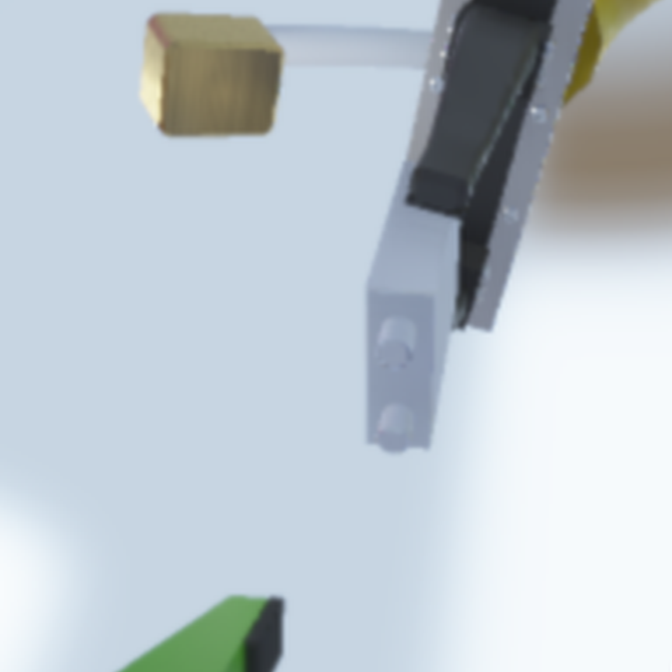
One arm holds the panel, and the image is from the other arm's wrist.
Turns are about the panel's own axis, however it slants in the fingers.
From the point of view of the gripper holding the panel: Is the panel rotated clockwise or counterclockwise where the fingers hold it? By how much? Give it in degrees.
clockwise, 11°
